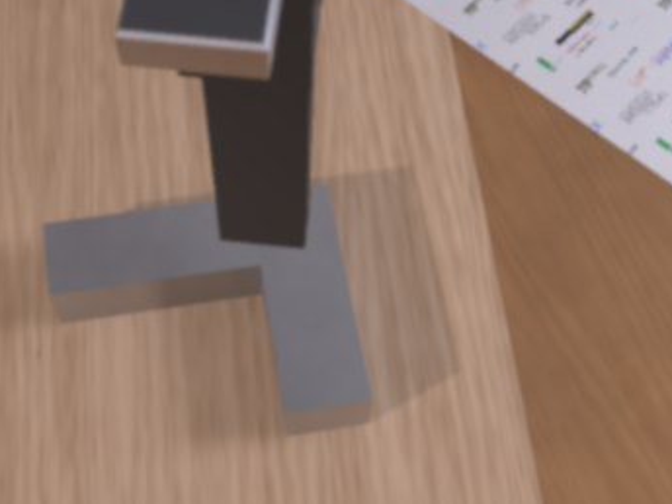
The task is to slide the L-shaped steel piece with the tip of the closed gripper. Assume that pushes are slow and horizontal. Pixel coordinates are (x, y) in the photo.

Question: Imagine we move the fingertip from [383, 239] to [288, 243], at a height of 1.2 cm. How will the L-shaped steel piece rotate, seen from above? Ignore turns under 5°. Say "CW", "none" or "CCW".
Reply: CCW
